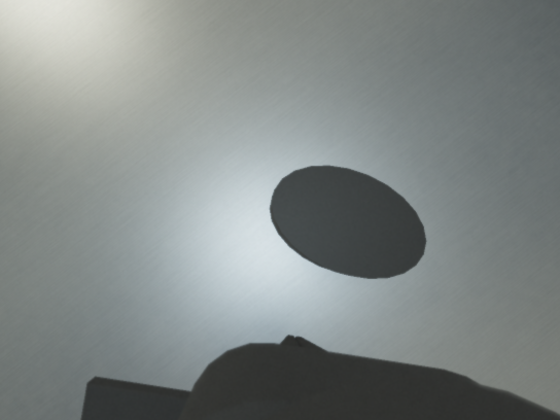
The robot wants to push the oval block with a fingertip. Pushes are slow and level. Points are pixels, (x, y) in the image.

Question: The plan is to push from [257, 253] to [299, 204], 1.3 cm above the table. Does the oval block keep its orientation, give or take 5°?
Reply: No.
